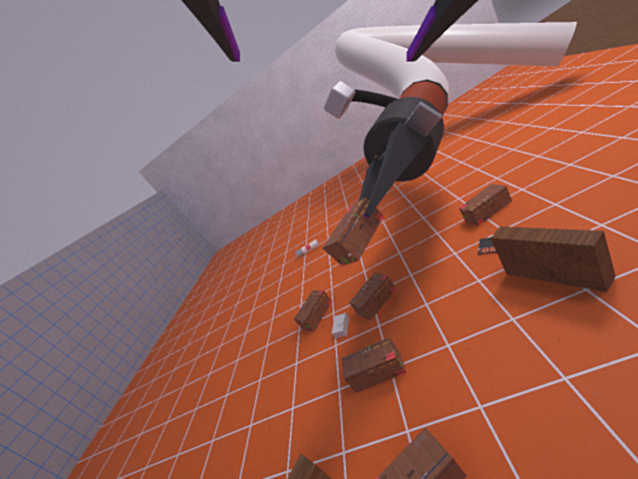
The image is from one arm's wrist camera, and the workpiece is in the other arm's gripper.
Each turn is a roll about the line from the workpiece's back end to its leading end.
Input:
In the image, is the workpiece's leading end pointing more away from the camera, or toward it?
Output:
toward

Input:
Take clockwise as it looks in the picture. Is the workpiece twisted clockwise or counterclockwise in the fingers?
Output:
clockwise
